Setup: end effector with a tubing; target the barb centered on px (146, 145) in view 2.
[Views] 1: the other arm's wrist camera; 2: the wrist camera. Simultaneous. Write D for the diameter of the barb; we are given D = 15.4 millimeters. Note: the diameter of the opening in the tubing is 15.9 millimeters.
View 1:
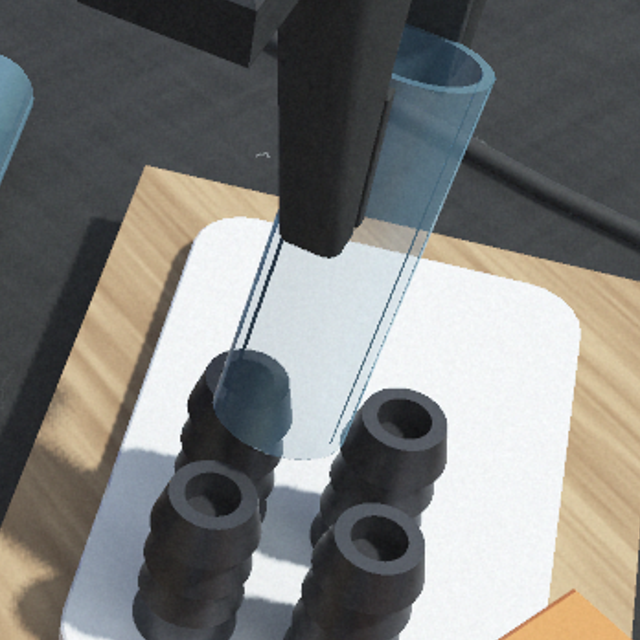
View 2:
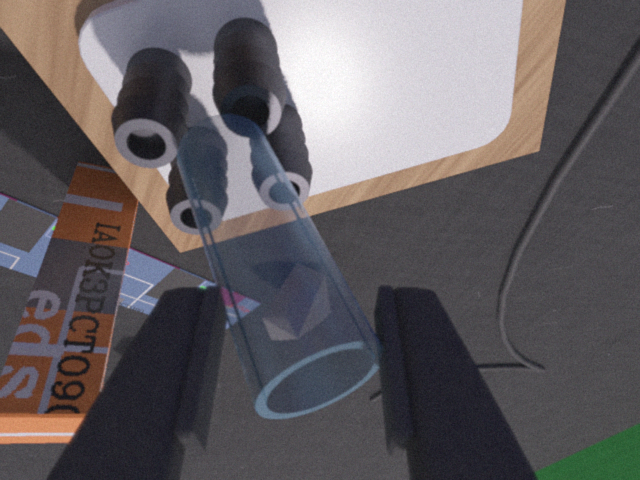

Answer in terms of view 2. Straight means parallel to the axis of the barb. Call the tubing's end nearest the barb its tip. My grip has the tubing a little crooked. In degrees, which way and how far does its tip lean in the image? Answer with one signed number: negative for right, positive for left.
14°

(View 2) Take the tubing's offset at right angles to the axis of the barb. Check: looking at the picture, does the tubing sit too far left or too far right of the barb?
Too far right

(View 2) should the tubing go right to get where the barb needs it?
no

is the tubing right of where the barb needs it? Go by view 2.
yes
